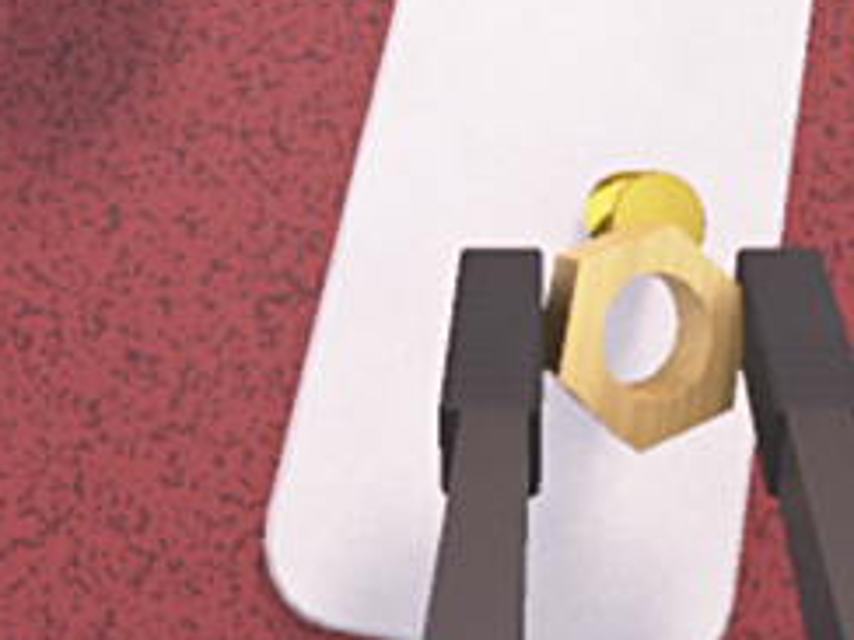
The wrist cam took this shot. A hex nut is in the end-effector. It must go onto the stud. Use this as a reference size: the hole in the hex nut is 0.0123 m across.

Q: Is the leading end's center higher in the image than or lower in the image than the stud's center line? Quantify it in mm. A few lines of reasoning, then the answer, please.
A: Leading end at [625, 322], stud at [659, 222]
Gap along the axis ≈ 2.8 mm
Pushed straight on, it lands at [621, 319]
Its miss has a component of 96.3 px toward the bottom of the picture
Scale that way ≈ 9.23 px/mm
Offset = 96.3 / 9.23 = 10.4 mm
So: Lower, 10.4 mm
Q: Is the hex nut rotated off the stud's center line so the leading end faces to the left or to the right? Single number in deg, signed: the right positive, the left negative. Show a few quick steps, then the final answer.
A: Leading end at [625, 322]
10 mm back along its center line: [656, 335]
If it were straight, that would be at [643, 335]
The difference has a component of 13.7 px to the right
At about 9.47 px/mm, that's 13.7 / 9.47 = 1.4 mm
Its tail end leans asin(1.4 / 10) = 8° that way, so its leading end points to the left
So: -8
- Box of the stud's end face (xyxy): [611, 171, 706, 274]
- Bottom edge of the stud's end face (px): [660, 274]
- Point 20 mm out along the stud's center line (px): [701, 232]
